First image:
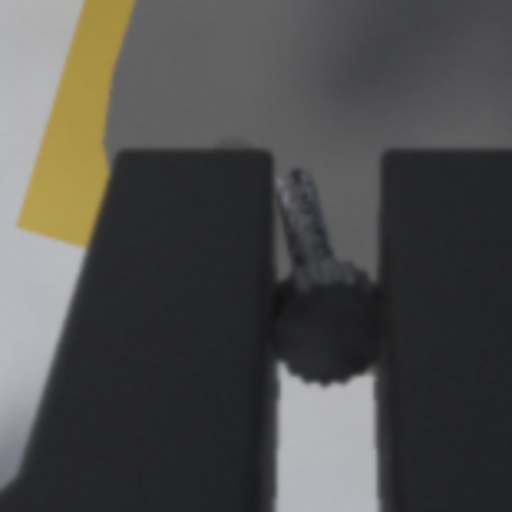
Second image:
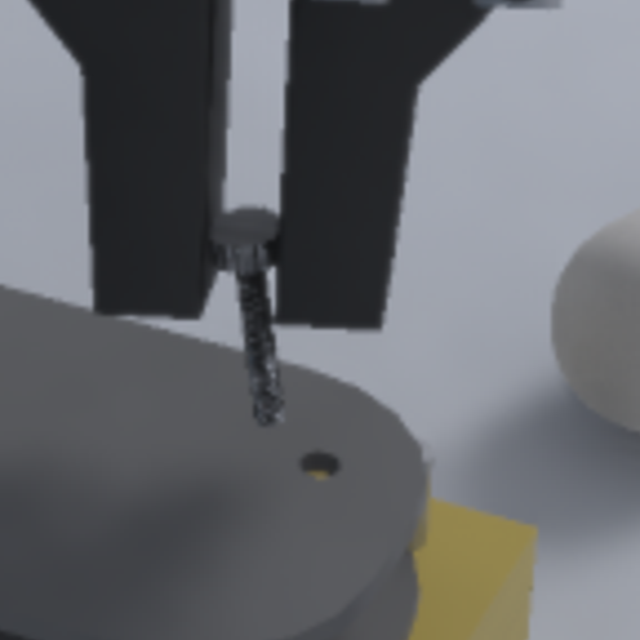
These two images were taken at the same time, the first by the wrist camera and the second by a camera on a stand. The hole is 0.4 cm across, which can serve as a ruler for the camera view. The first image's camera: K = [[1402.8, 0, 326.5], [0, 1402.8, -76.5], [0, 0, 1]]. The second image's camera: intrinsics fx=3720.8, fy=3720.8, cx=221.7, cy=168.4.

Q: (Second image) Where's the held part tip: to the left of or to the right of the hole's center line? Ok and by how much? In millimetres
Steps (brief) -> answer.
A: Tip at [269, 418], hole at [319, 464]
Gap along the axis ≈ 5.0 mm
Pushed straight in, it lands at [268, 461]
Its miss has a component of 51.5 px to the left
Scale that way ≈ 10.5 px/mm
Offset = 51.5 / 10.5 = 4.9 mm
Answer: 4.9 mm left
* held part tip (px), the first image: [294, 185]
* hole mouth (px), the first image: [234, 161]
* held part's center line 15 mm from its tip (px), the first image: [318, 282]
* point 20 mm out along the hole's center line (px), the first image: [210, 284]
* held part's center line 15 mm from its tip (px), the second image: [252, 285]
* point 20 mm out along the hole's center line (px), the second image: [328, 289]
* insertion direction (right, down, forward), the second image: [-0.03, 0.85, 0.53]
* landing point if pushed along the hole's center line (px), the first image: [296, 159]
